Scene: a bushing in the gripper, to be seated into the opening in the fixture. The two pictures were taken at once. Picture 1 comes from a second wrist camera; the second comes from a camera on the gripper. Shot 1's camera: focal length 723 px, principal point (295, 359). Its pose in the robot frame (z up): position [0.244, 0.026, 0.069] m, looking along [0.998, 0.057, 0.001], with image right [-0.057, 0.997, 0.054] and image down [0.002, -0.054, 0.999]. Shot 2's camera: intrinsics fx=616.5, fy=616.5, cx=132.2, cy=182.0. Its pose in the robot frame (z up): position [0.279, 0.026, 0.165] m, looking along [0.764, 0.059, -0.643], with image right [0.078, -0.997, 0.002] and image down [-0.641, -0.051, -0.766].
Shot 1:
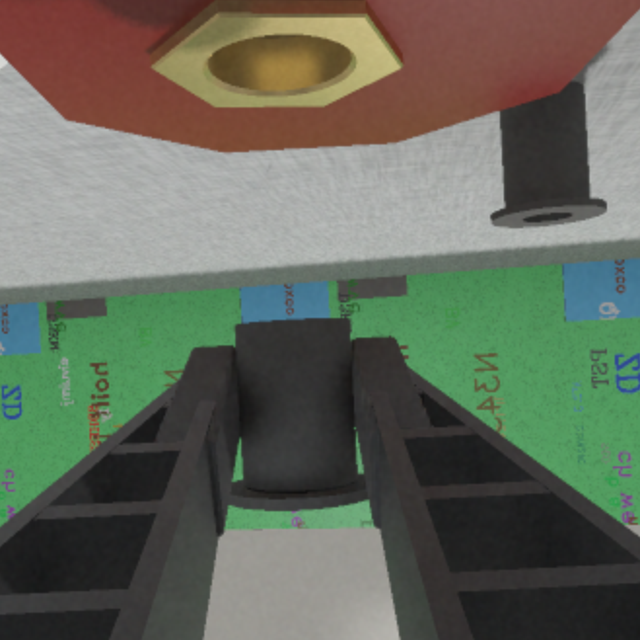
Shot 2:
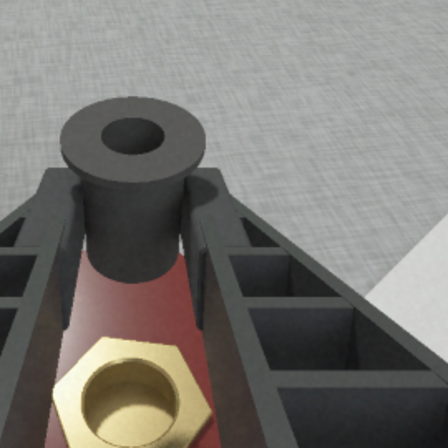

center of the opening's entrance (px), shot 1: (279, 68)
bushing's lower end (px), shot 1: (292, 322)
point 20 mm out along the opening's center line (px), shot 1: (286, 189)
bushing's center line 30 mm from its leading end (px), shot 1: (300, 484)
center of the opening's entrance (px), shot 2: (130, 400)
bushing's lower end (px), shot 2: (132, 248)
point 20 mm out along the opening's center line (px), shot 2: (129, 354)
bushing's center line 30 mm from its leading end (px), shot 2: (132, 143)
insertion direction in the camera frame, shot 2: [0.00, 0.77, 0.64]
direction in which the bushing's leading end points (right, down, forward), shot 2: [0.00, 0.77, 0.64]
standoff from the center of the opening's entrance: 41 mm
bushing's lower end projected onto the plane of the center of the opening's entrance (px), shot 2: (132, 353)
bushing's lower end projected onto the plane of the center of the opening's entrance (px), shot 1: (279, 98)
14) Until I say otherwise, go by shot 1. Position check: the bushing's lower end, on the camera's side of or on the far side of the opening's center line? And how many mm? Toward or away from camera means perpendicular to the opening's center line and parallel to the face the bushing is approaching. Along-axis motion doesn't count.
far side, 14 mm
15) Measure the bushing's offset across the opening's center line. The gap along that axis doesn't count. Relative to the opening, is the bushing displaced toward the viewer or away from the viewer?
Away from the viewer
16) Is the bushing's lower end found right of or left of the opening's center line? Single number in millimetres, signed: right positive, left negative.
0
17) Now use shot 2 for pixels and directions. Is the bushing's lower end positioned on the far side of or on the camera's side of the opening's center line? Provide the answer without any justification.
far side
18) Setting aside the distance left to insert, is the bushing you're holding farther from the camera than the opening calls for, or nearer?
Farther
